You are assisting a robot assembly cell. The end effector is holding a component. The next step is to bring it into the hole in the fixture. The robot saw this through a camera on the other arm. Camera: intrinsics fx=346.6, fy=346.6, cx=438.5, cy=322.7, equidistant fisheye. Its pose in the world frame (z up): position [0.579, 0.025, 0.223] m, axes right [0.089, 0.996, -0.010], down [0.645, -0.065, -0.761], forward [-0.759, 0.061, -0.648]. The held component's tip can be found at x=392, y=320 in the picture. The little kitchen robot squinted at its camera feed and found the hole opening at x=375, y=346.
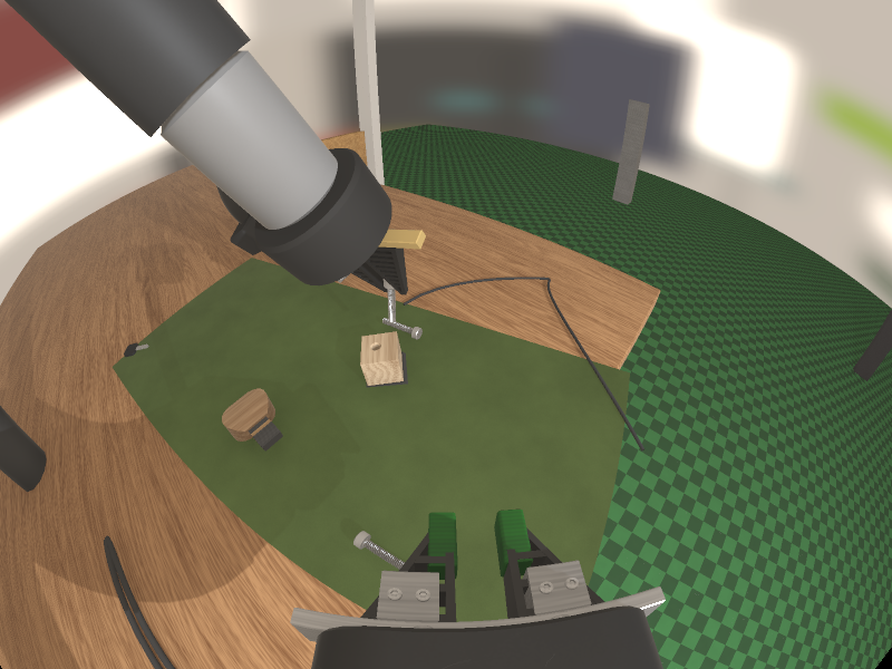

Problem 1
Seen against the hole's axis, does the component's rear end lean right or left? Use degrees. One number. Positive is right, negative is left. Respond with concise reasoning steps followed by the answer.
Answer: Tip at x=392, y=320
30 mm back along its center line: x=391, y=291
If it were straight, that would be at x=385, y=290
The difference has a component of 5.2 px right
At about 1.34 px/mm, that's 5.2 / 1.34 = 3.9 mm
Its rear end leans asin(3.9 / 30) = 7° that way, so its tip points left
Answer: 7

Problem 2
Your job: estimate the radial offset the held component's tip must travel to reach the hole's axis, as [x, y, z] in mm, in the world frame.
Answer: [7.4, -17.1, -1.3]

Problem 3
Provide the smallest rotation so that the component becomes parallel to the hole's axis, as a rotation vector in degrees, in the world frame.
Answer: [8, -3, 0]

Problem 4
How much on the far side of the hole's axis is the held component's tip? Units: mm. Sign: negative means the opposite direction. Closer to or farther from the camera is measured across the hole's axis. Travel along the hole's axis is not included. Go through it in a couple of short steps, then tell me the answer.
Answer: Tip at x=392, y=320, hole at x=375, y=346
Gap along the axis ≈ 18.5 mm
Pushed straight in, it lands at x=396, y=337
Its miss has a component of 3.2 px away from the camera
Scale that way ≈ 0.82 px/mm
Offset = 3.2 / 0.82 = 3.9 mm
Answer: 3.9

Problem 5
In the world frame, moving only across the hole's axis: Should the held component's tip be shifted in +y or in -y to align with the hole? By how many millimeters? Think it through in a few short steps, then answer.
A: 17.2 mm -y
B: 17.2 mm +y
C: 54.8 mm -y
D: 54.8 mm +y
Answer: Move right ≈ -18.3 mm, along [-0.19, 0.98, 0.07]
Move away from the camera ≈ -3.9 mm, along [-0.98, -0.19, -0.01]
y: -18.3 × 0.98 + -3.9 × -0.19 = -17.2 mm
Answer: A

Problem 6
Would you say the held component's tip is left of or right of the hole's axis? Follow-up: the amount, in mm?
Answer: 18.3 mm right

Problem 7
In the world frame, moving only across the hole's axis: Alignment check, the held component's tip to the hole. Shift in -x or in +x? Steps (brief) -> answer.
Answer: Move right ≈ -18.3 mm, along [-0.19, 0.98, 0.07]
Move away from the camera ≈ -3.9 mm, along [-0.98, -0.19, -0.01]
x: -18.3 × -0.19 + -3.9 × -0.98 = 7.3 mm
Answer: +x

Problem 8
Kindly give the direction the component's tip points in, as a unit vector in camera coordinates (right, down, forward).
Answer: [-0.06, 0.73, 0.68]

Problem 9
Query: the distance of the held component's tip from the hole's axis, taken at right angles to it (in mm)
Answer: 18.7
